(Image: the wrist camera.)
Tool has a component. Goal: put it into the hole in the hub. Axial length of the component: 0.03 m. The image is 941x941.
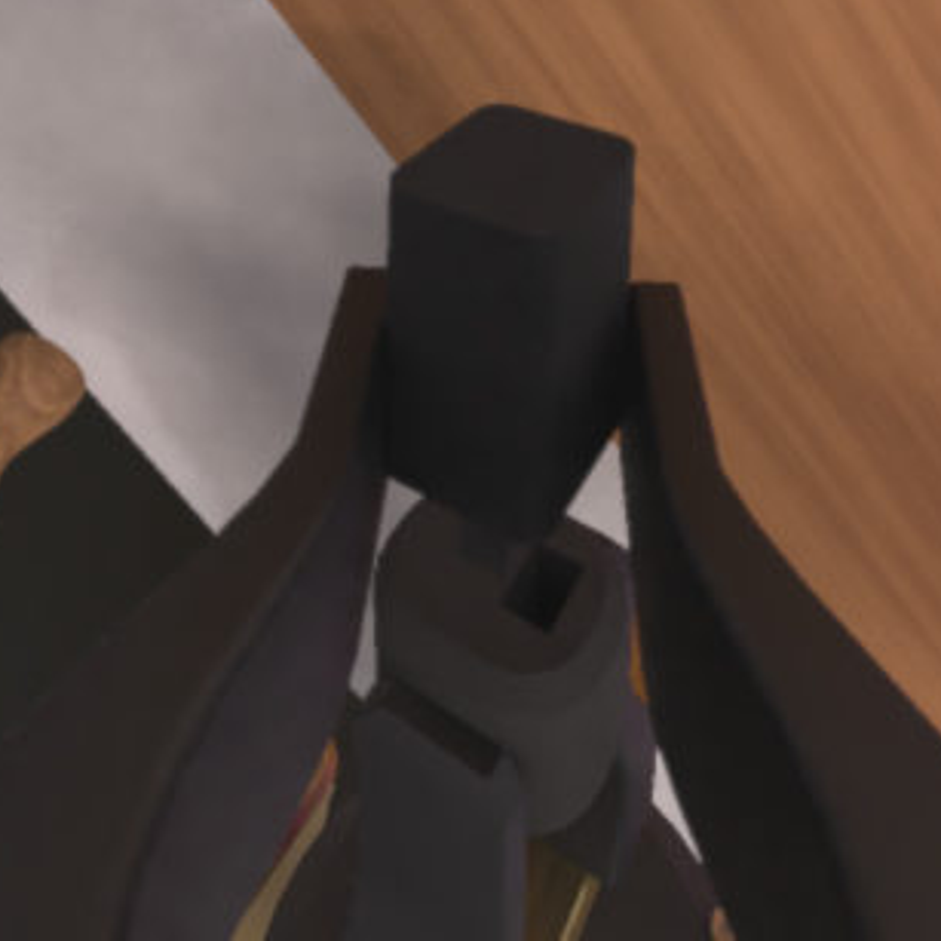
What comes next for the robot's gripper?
Tilt the component's rear end 6 degrees toward the camera, pivoting on its tip. Shift the component 3 mm right and 10 mm away from the camera. Then guide it straight in.
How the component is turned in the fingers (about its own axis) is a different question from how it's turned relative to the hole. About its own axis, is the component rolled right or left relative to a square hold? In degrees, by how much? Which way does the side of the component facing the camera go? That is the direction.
Left, 28 degrees
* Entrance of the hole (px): (542, 585)
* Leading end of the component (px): (503, 539)
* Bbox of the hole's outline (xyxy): [498, 539, 585, 635]
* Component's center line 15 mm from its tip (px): (509, 358)
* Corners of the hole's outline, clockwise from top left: (536, 539), (585, 566), (549, 635), (498, 604)
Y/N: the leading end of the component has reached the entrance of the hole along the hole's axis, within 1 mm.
No
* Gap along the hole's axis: 17 mm
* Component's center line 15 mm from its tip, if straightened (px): (504, 374)
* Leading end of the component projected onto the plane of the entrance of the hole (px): (501, 707)
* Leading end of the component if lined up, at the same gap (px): (546, 428)
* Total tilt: 6 degrees
